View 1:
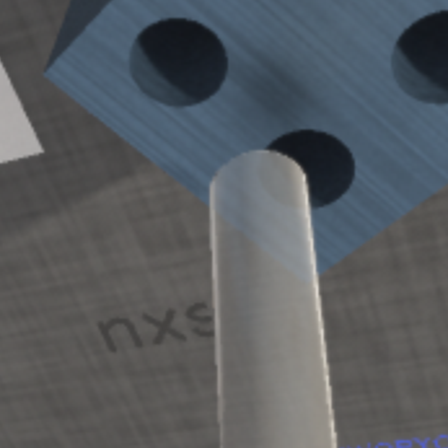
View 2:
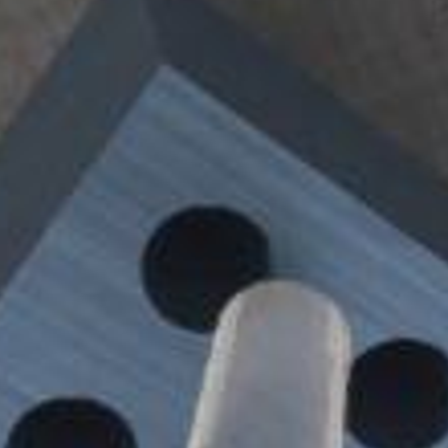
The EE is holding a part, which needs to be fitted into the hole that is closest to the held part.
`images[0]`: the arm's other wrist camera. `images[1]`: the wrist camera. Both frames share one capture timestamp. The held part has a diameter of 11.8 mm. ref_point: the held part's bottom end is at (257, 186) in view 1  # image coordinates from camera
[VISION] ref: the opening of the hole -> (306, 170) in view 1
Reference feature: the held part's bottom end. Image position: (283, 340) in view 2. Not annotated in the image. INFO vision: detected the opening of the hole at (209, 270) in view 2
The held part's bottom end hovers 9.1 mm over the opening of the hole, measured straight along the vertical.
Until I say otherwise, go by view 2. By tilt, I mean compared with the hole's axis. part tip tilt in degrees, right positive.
9

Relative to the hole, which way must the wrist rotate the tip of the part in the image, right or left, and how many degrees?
Left, 9 degrees

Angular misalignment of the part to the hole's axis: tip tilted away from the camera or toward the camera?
away

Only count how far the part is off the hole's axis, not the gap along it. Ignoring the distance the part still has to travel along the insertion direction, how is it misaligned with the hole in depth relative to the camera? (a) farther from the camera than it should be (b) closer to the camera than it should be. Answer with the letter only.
a

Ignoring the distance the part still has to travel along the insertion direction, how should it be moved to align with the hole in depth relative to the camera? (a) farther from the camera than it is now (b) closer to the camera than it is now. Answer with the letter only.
b
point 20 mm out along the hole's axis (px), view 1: (289, 272)
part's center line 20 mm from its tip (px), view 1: (265, 296)
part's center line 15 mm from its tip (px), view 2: (273, 403)
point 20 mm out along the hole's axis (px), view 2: (229, 347)
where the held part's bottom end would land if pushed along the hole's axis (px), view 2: (272, 306)
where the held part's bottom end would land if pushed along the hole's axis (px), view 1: (265, 141)
